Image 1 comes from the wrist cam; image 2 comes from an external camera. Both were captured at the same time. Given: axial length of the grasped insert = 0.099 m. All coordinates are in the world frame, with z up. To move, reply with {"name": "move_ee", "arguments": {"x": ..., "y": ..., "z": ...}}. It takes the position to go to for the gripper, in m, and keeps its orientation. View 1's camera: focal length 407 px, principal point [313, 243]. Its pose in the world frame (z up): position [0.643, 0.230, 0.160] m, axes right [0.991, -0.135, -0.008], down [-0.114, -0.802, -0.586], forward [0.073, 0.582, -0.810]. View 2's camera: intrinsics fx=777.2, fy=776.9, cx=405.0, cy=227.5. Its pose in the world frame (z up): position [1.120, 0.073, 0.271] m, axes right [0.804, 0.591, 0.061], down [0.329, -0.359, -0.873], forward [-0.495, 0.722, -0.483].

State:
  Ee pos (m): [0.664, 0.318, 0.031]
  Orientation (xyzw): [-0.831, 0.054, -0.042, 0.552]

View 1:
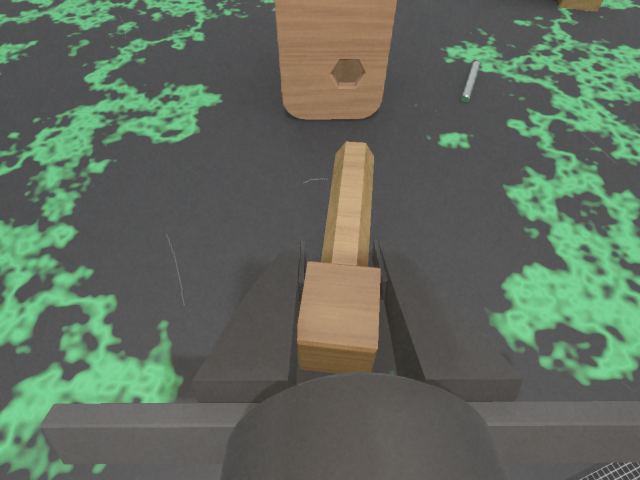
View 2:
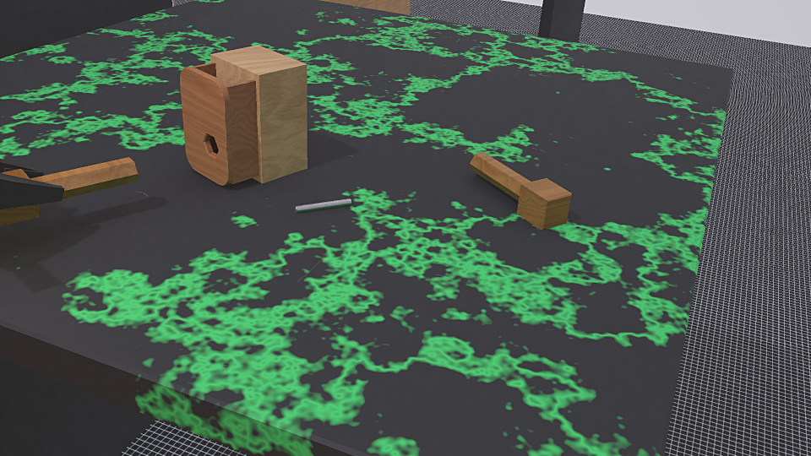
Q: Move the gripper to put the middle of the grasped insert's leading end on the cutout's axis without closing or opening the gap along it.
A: {"name": "move_ee", "arguments": {"x": 0.664, "y": 0.318, "z": 0.032}}
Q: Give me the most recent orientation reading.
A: [-0.831, 0.054, -0.042, 0.552]
